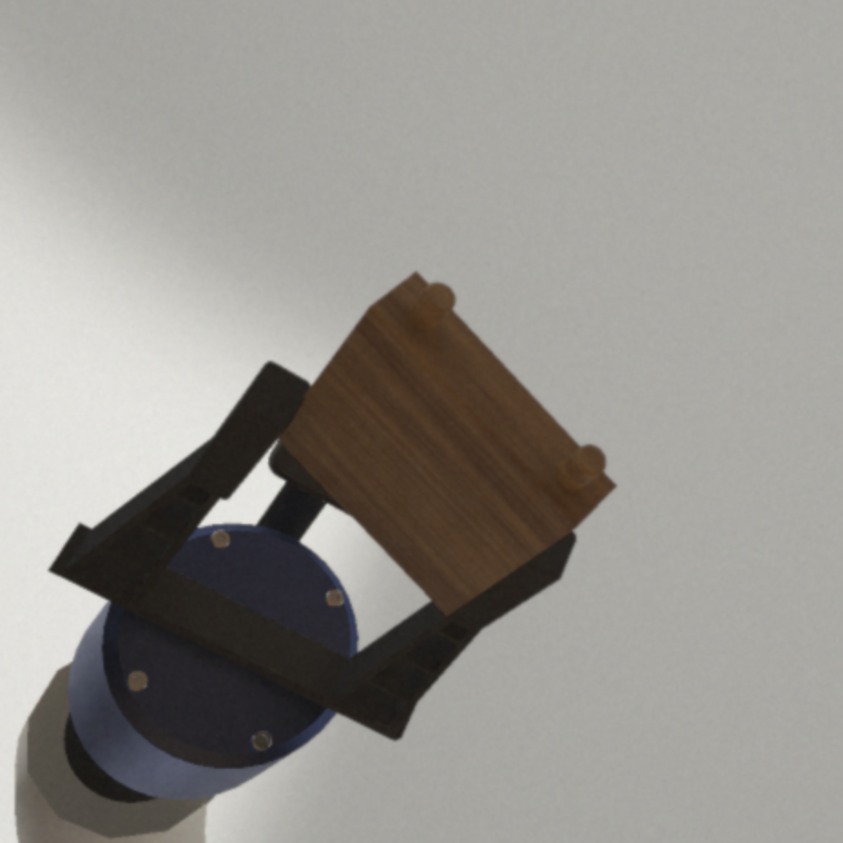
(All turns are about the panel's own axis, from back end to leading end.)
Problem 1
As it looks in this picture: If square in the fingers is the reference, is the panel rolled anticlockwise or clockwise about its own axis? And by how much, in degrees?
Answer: 19° clockwise
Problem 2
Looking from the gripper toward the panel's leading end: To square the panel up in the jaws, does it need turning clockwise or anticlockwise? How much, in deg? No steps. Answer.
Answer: 19° clockwise
